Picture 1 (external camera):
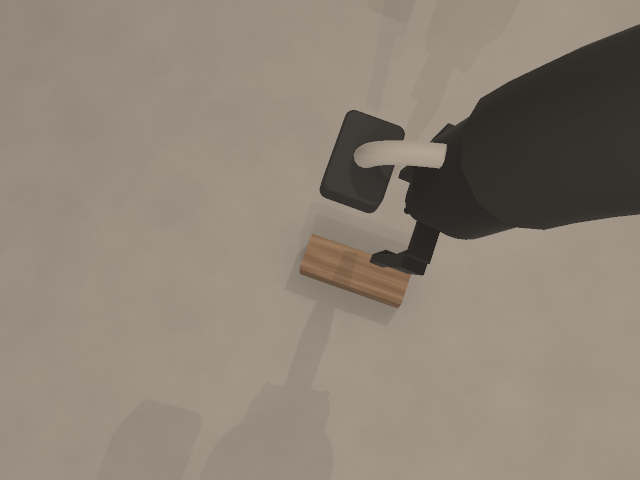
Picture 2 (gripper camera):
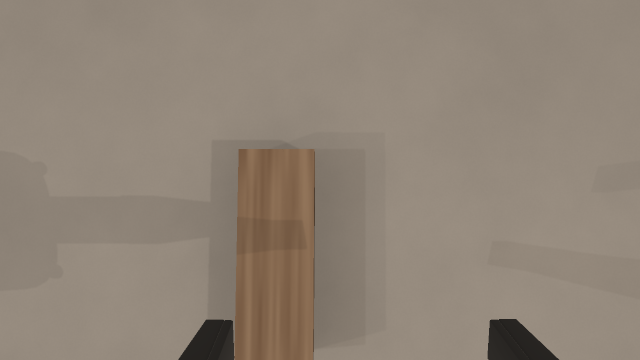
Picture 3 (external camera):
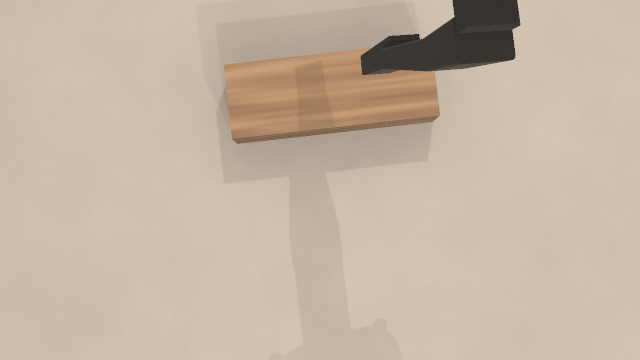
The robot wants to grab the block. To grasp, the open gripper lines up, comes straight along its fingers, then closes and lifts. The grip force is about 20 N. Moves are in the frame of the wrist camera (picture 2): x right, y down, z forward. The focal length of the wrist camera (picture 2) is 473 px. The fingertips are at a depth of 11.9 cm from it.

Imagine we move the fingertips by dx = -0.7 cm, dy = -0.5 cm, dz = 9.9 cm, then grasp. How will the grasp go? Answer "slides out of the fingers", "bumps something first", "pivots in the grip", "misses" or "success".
bumps something first

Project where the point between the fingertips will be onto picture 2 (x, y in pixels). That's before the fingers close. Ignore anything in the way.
[326, 256]

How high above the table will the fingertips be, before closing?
1.6 cm

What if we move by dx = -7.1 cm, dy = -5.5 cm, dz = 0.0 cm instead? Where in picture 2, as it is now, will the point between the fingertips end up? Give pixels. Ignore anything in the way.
[80, 119]
